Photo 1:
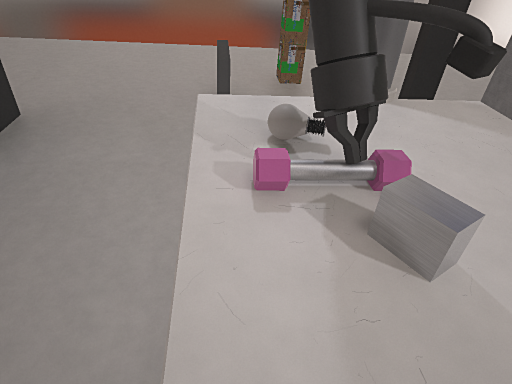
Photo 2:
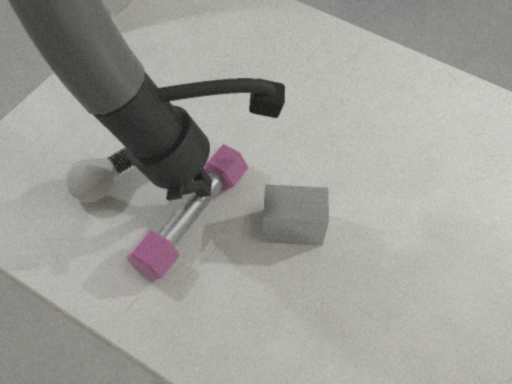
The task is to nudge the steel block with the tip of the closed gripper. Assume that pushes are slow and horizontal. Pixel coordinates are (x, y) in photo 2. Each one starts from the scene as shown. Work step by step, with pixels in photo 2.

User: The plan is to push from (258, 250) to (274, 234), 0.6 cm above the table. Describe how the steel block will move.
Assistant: Center of mass: (294, 215)
Looking along the push, its line passes 0.8 cm left of the center of mass.
Pushing on the left turns it clockwise.
Answer: It slides, and turns clockwise by about 15° (seen from above).

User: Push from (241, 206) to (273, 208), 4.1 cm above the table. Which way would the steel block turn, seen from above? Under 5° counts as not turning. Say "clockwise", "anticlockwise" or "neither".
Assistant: Center of mass: (294, 215)
The line of the push goes through the center of mass.
That leaves almost no lever to turn it.
Answer: neither

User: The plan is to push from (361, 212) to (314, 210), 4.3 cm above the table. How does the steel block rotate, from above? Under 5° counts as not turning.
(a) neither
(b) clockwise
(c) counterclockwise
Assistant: Center of mass: (294, 215)
The line of the push goes through the center of mass.
That leaves almost no lever to turn it.
Answer: a
